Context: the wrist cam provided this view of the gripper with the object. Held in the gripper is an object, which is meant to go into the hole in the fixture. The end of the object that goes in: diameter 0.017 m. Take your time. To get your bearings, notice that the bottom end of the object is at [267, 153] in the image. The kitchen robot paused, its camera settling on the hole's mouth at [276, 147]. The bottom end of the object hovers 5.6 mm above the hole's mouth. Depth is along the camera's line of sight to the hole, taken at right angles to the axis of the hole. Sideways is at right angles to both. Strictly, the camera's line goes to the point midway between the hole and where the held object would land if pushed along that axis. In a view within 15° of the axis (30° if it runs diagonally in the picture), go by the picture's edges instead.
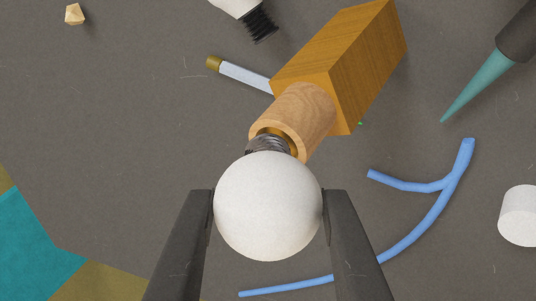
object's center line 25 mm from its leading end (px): [267, 186]
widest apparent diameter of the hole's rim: 49 px
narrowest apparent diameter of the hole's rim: 33 px
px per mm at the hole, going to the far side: 1.8
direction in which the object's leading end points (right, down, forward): [0.00, -0.40, 0.91]
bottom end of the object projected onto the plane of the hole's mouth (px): [275, 144]
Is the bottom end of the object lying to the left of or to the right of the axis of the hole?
left
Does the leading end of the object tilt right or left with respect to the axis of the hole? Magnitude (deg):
15.3° left
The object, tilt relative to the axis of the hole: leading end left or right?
left
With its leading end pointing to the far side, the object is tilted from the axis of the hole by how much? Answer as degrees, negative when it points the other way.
+29.7
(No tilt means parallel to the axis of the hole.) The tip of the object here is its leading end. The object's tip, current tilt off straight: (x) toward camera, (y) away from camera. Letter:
y
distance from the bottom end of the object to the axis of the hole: 1.1 mm
